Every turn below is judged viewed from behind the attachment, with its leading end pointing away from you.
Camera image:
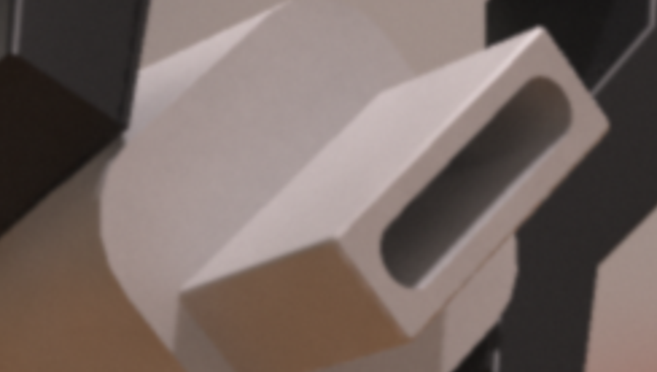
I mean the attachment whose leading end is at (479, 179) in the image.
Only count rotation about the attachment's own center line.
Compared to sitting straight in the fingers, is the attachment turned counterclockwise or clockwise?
counterclockwise
